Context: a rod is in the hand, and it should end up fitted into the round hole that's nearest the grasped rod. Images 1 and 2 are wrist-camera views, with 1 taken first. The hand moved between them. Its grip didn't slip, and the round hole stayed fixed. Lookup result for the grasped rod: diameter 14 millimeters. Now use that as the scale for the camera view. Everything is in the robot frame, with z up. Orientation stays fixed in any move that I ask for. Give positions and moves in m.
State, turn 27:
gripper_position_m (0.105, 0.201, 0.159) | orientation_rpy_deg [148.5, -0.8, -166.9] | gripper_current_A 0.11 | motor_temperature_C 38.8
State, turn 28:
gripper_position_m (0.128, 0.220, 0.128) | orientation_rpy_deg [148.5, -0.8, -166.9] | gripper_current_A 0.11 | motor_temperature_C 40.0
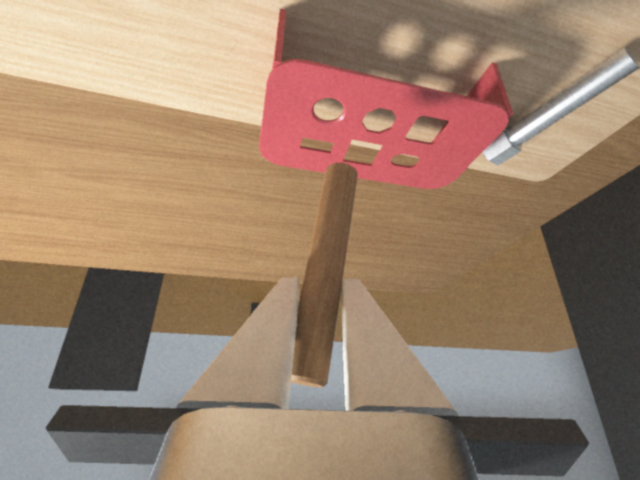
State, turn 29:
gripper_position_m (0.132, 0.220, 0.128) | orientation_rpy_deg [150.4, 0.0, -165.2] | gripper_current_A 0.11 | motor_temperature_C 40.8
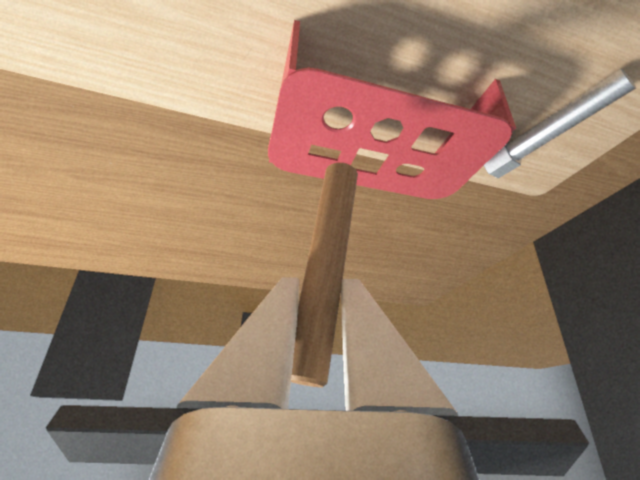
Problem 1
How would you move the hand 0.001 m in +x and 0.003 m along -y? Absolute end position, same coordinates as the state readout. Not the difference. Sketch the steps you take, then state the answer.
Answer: Now at (0.132, 0.220, 0.128)
Move by (0.001, -0.003, 0.000)
x: 0.132 + 0.001 = 0.133
y: 0.220 - 0.003 = 0.217
z: 0.128 + 0.000 = 0.128
Answer: (0.133, 0.217, 0.128)
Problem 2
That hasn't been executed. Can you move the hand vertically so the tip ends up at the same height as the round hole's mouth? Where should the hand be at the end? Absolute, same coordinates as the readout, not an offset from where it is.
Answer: (0.132, 0.220, 0.091)
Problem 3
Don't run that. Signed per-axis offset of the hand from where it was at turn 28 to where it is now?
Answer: (0.004, 0.000, 0.000)
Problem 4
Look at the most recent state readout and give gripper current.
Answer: 0.11 A
